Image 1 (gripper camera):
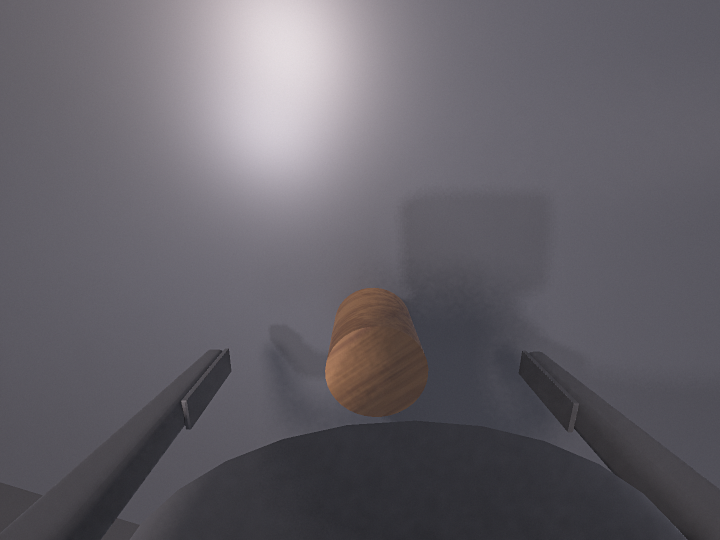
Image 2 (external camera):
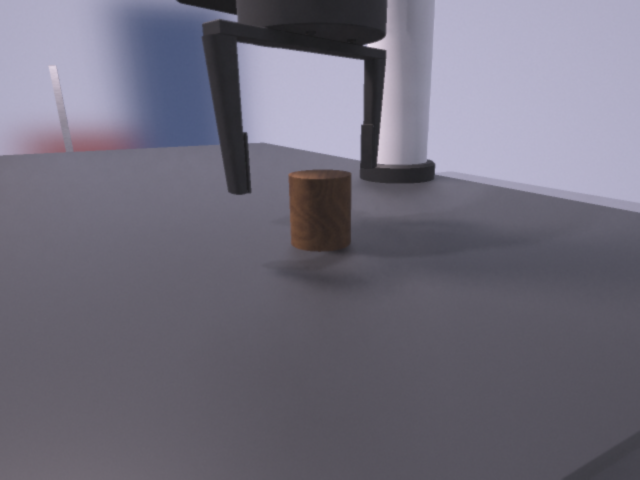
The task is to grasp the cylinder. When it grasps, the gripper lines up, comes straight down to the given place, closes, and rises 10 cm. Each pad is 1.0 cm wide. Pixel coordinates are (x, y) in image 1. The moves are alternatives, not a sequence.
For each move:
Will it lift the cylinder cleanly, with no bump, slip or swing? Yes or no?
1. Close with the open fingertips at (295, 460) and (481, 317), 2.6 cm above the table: No
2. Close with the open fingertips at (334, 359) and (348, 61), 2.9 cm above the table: No
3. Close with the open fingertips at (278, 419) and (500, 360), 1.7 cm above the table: No
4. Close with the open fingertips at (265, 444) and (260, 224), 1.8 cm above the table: No
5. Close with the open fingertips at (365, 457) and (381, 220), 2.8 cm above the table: Yes
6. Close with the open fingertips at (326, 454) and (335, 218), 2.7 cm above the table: No
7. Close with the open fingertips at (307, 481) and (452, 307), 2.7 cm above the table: No
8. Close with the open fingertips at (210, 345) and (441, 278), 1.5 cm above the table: No
